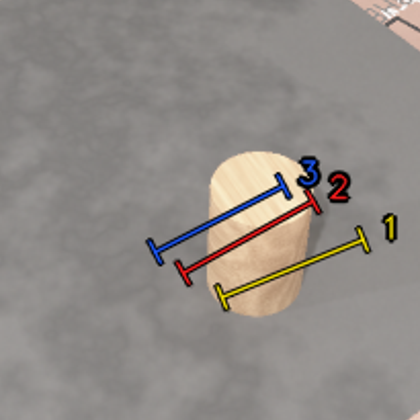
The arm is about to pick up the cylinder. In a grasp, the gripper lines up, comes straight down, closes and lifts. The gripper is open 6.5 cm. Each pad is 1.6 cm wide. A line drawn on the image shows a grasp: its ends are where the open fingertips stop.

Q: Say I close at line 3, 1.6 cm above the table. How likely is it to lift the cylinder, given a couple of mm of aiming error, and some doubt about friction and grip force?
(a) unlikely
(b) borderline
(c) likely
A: a
